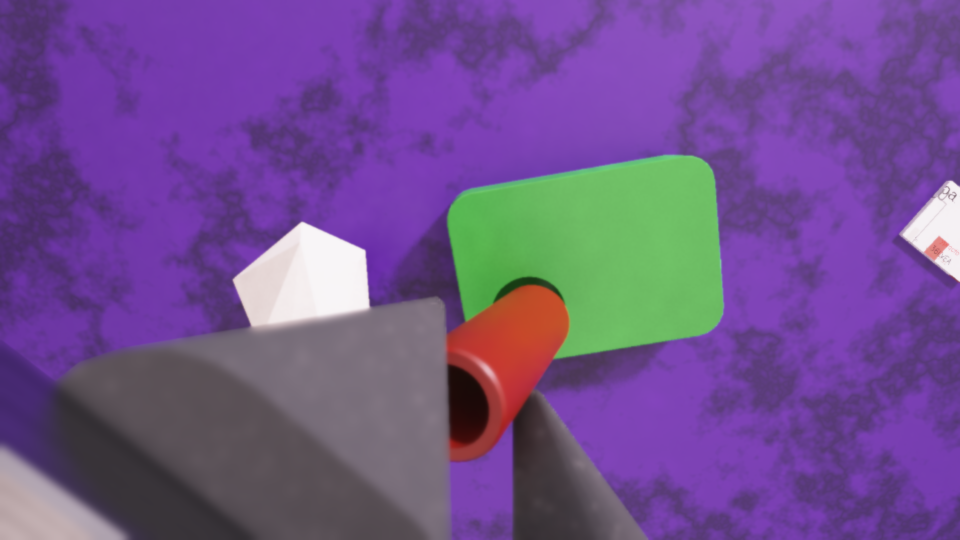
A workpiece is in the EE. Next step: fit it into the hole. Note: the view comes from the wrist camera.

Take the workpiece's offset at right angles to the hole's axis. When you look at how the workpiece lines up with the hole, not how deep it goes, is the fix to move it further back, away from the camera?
No

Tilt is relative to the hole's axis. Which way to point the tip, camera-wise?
Toward the camera.

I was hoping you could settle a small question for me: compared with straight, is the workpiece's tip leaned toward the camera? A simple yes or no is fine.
No

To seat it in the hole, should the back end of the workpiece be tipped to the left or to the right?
right

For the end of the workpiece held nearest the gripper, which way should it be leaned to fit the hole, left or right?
right
